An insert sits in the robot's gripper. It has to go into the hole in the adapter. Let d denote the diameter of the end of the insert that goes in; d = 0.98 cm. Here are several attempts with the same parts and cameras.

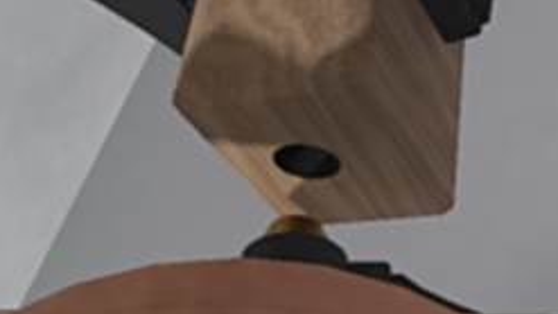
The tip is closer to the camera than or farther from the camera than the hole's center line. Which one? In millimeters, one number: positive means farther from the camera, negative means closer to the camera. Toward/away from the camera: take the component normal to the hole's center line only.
5
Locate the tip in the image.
(295, 230)
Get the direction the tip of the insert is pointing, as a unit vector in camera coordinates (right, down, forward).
[0.01, -0.76, 0.65]

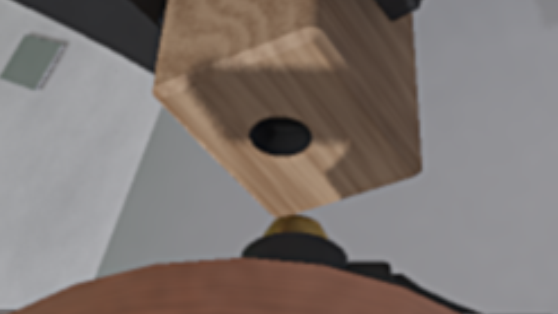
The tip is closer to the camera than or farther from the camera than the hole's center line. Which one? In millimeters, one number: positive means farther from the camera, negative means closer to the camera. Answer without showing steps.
-2
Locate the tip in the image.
(295, 230)
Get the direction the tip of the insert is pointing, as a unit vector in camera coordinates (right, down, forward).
[0.01, -0.76, 0.65]

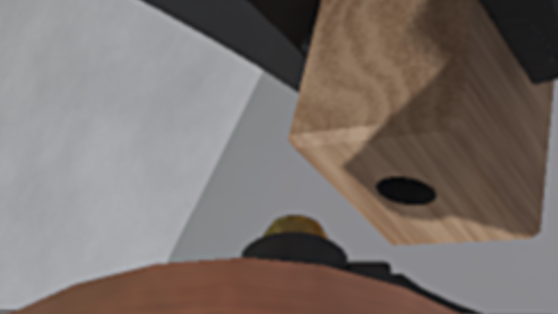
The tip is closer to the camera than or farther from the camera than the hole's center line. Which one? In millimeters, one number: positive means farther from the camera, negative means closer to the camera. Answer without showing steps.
-12
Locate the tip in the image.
(295, 230)
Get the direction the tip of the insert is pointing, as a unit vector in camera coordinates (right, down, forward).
[0.01, -0.76, 0.65]

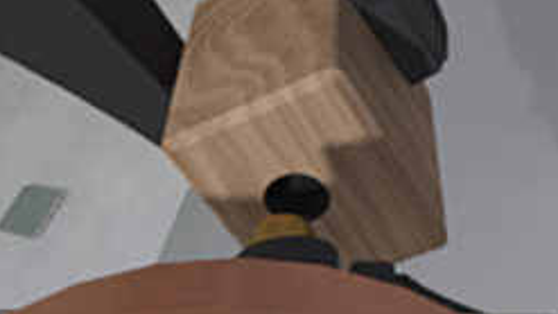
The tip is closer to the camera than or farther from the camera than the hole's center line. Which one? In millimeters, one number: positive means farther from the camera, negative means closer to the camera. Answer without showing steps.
0
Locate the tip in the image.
(281, 228)
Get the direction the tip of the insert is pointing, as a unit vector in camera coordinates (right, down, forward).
[-0.14, -0.81, 0.57]

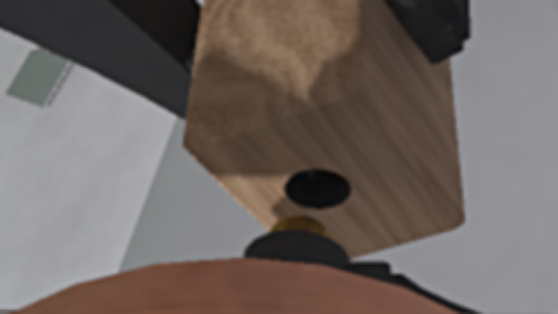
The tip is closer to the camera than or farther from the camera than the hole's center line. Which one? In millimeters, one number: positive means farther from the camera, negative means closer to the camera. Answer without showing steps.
0
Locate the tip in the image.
(299, 231)
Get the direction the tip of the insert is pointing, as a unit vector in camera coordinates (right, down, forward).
[0.05, -0.72, 0.69]

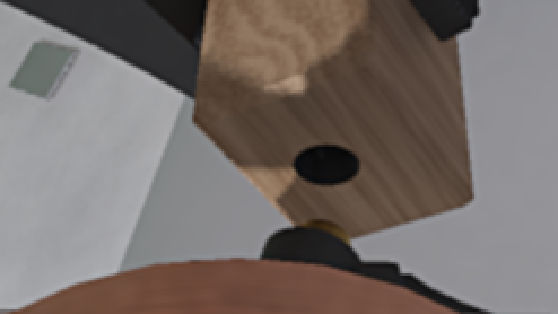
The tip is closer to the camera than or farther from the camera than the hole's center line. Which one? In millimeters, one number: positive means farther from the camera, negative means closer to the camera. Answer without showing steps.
4
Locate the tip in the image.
(324, 238)
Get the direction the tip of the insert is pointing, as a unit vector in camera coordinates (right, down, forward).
[0.27, -0.62, 0.74]

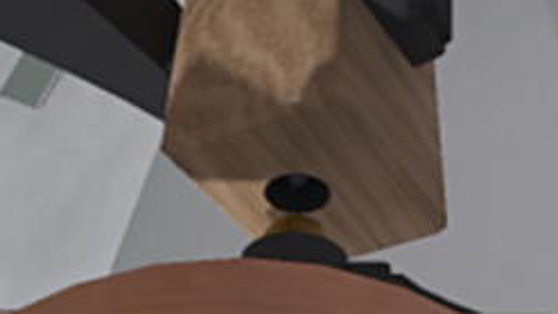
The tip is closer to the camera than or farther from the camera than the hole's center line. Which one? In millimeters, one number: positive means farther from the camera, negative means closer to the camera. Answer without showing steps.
0
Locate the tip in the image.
(295, 230)
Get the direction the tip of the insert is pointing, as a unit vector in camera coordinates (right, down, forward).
[0.01, -0.76, 0.65]

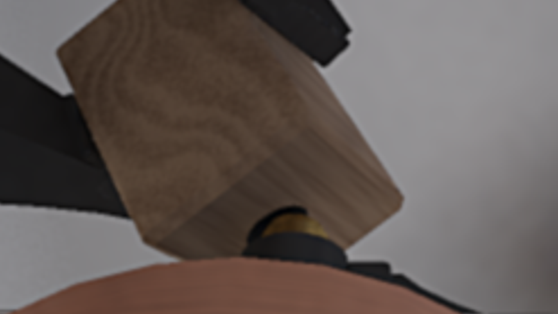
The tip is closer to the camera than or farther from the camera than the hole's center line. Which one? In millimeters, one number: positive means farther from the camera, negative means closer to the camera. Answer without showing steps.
-3
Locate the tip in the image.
(295, 230)
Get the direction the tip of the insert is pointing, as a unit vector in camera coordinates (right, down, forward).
[0.01, -0.76, 0.65]
